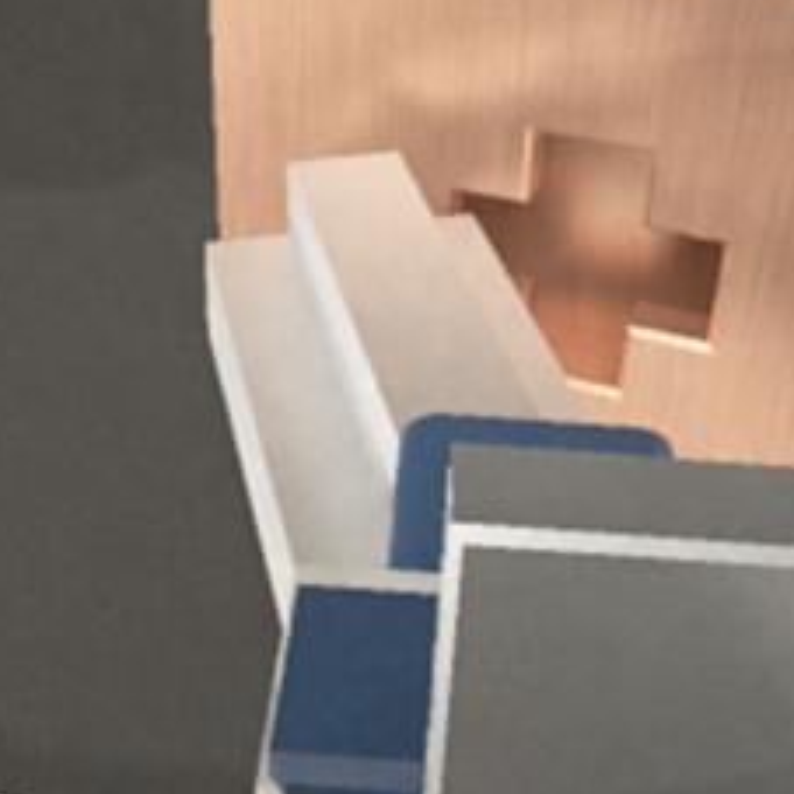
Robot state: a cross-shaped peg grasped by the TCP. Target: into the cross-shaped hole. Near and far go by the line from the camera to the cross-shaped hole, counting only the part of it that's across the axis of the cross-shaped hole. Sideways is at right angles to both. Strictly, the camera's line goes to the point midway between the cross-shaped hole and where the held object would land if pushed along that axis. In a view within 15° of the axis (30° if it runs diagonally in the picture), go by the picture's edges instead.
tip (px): (340, 272)
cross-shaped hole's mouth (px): (576, 268)
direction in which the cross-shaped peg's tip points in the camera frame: [-0.26, -0.55, 0.79]
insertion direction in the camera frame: [0.34, -0.47, 0.82]
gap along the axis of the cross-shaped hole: 10.3 mm
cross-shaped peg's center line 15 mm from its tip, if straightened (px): (294, 333)
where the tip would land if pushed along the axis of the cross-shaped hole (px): (369, 235)
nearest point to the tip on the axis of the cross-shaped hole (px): (557, 309)

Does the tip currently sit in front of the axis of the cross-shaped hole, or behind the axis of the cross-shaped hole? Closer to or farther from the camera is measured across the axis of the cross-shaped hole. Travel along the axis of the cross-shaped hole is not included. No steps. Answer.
behind

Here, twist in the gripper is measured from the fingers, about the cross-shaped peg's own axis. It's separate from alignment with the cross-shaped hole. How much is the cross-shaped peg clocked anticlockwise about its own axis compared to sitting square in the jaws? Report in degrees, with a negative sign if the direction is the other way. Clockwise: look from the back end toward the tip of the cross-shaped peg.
1

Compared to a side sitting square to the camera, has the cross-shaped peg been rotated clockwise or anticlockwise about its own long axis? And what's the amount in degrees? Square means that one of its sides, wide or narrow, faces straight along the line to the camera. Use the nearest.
19° clockwise

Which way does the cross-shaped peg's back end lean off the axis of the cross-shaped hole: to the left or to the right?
right

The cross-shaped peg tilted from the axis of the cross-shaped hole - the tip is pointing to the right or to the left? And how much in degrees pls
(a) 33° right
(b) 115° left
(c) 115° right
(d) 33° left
d

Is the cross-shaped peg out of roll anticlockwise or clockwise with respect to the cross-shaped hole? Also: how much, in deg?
1° clockwise

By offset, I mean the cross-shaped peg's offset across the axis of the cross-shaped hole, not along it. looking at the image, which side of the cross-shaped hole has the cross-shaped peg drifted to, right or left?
left

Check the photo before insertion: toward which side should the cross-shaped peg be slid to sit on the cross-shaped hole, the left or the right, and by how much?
The right, 25.4 mm
